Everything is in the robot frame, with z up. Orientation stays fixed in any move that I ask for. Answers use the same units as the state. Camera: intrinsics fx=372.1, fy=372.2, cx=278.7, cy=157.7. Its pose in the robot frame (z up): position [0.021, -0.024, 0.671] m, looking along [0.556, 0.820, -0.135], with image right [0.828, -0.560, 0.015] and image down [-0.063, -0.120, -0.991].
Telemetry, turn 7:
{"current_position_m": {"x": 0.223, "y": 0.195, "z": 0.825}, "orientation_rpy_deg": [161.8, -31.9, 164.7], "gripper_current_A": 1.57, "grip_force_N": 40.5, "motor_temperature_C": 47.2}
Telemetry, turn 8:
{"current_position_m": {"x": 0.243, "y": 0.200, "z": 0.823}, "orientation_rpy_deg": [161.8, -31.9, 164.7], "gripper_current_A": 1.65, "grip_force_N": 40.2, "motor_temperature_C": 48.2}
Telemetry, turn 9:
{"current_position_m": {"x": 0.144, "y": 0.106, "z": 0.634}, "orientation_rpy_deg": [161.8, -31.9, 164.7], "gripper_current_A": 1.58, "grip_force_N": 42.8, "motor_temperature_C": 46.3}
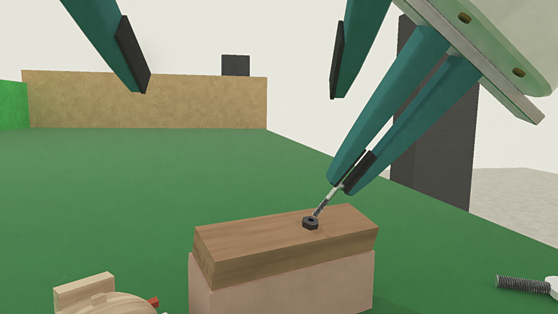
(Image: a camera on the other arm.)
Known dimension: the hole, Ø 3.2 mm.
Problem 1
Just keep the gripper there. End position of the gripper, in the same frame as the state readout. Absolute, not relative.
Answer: {"x": 0.144, "y": 0.106, "z": 0.634}
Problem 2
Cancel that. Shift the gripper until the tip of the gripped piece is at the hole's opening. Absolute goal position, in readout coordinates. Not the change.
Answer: {"x": 0.144, "y": 0.108, "z": 0.631}
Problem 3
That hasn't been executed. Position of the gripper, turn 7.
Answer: {"x": 0.223, "y": 0.195, "z": 0.825}
